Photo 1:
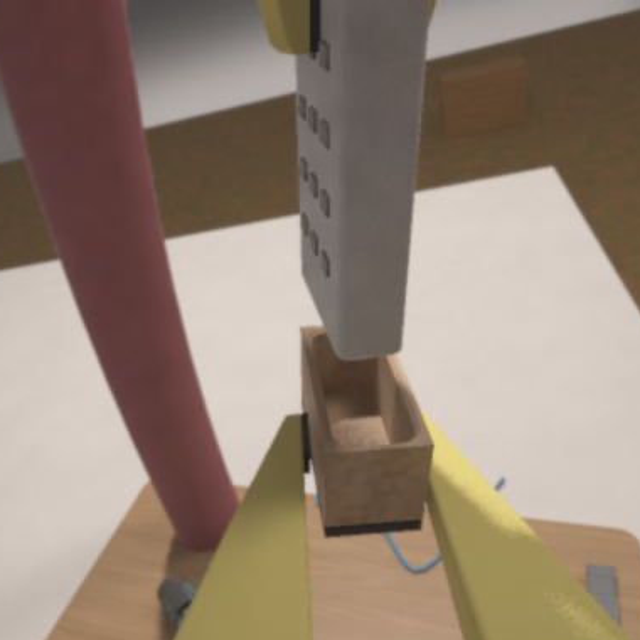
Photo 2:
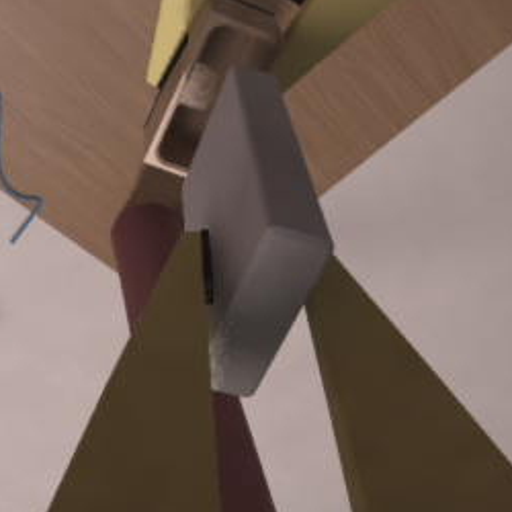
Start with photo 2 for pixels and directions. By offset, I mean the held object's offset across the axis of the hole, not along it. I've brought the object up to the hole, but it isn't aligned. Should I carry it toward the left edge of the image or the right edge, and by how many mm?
The left edge, 2.8 mm
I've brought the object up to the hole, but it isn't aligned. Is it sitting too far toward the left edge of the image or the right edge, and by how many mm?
The right edge, 2.8 mm
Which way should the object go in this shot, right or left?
It should go left.
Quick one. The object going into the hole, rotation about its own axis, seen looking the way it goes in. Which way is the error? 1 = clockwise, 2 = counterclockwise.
2
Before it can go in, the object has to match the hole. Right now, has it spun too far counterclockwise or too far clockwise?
counterclockwise
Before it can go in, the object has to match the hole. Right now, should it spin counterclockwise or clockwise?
clockwise
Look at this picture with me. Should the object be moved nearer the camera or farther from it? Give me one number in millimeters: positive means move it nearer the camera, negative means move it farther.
+2.1 mm
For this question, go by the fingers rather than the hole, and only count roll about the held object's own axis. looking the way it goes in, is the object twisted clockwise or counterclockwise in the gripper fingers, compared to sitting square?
clockwise
